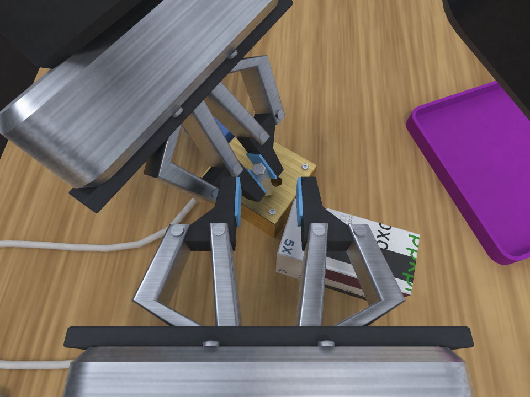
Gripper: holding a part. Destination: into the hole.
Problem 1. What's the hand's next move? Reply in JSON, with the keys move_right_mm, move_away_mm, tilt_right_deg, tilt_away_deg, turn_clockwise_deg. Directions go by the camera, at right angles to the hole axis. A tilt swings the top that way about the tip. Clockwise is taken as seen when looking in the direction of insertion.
{"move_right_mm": 4.8, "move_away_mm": 6.8, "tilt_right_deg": 7, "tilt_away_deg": 8, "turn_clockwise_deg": -16}
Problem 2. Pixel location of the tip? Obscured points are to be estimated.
[267, 190]
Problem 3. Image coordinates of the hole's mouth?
[276, 181]
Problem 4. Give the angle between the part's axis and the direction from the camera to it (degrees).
18 degrees
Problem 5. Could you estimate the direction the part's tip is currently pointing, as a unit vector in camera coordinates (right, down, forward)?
[0.12, 0.24, 0.96]
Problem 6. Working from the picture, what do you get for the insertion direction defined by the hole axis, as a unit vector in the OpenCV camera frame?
[0.01, 0.38, 0.92]
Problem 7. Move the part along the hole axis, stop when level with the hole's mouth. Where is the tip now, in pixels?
[267, 191]
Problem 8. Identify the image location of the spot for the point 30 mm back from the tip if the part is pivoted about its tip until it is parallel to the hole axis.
[267, 165]
